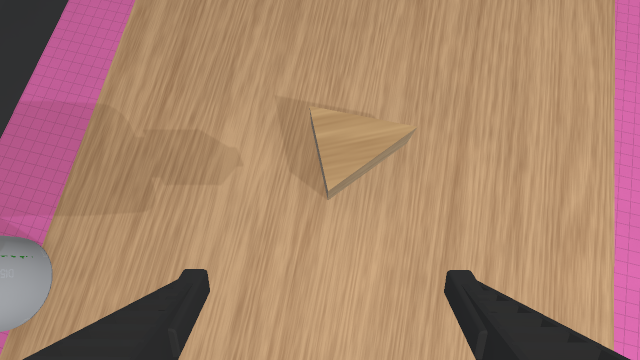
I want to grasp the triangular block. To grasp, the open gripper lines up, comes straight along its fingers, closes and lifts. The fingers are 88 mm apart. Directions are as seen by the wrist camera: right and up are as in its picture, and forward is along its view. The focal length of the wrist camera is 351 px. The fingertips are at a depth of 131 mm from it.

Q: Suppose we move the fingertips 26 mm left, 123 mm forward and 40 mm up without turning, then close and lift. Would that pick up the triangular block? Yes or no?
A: No

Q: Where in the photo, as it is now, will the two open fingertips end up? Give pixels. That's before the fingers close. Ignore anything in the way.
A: (227, 176) and (348, 176)

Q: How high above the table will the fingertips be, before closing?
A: 21 mm
